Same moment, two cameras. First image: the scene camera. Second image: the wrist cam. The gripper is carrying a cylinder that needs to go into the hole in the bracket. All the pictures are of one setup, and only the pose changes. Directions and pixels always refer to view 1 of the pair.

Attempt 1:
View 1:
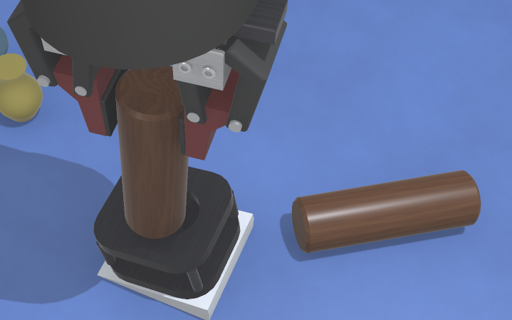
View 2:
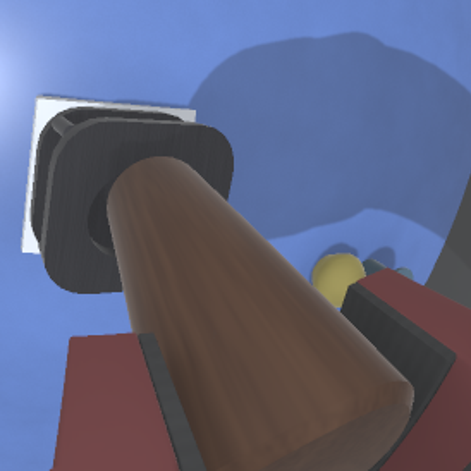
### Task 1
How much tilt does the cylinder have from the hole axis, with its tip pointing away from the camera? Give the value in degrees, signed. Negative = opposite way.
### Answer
8.2
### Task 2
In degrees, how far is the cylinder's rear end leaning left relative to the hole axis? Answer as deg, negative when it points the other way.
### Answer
-10.8
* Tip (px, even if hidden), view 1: (155, 214)
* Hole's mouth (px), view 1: (169, 210)
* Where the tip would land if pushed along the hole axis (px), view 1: (156, 217)

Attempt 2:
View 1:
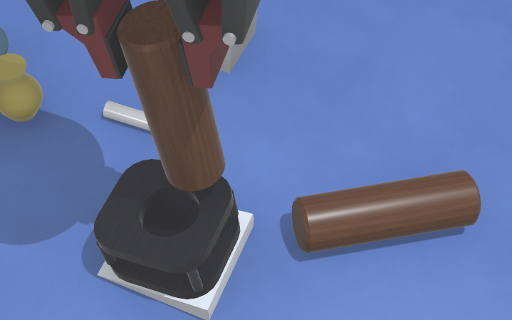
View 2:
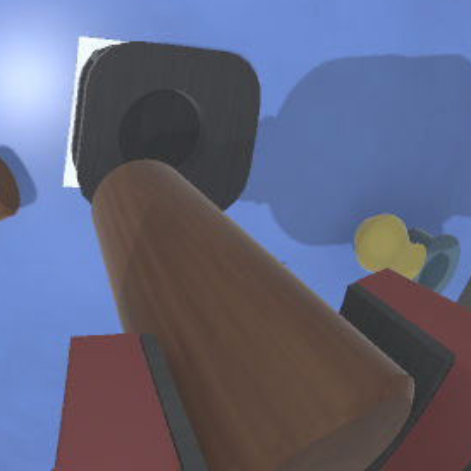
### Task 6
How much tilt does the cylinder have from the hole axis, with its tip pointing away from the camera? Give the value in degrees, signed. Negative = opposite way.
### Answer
0.0
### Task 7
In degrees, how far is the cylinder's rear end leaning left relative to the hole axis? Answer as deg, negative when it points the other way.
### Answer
0.0
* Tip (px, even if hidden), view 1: (195, 169)
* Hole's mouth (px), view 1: (169, 210)
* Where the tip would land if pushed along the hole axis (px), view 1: (200, 184)
